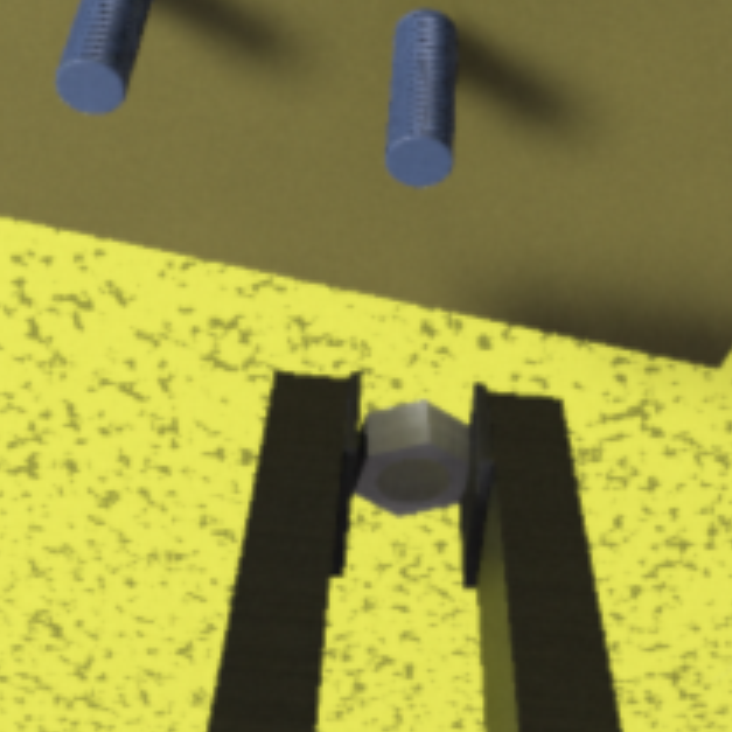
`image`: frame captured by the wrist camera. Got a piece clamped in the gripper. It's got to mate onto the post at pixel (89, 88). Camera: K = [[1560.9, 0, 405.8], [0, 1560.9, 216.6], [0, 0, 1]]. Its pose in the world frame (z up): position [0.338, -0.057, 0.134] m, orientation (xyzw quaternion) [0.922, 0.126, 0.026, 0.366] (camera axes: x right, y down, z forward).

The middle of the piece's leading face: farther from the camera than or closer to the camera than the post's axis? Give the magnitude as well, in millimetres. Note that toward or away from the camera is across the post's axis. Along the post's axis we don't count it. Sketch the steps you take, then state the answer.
Leading end at [409, 435], post at [89, 88]
Gap along the axis ≈ 9.4 mm
Pushed straight on, it lands at [414, 358]
Its miss has a component of 214.7 px farther from the camera
Scale that way ≈ 8.1 px/mm
Offset = 214.7 / 8.1 = 26.5 mm
Answer: 26.5 mm farther
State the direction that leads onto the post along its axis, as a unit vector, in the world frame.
[0.00, 0.00, -1.00]
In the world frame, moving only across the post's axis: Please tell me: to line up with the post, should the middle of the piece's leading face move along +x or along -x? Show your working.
Move right ≈ -31.8 mm, along [1.00, 0.08, 0.00]
Move farther from the camera ≈ -26.5 mm, along [0.08, -1.00, 0.00]
x: -31.8 × 1.0 + -26.5 × 0.08 = -33.9 mm
Answer: -x
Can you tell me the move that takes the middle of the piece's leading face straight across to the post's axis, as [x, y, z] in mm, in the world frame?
[-33.8, 24.0, 0.0]
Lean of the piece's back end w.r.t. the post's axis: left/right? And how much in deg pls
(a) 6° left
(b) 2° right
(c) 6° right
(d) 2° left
c
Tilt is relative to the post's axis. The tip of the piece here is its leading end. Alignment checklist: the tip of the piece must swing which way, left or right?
right
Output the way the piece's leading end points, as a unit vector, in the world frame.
[-0.11, -0.02, -0.99]
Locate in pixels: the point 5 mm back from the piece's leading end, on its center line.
[413, 480]
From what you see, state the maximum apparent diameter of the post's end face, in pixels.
73
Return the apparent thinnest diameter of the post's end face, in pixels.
53
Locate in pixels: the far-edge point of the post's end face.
[88, 115]
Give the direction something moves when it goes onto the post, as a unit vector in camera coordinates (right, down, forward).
[0.04, -0.68, 0.73]
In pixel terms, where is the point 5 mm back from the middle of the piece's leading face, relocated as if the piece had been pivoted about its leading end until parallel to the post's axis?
[407, 480]
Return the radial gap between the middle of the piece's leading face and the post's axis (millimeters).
41.4
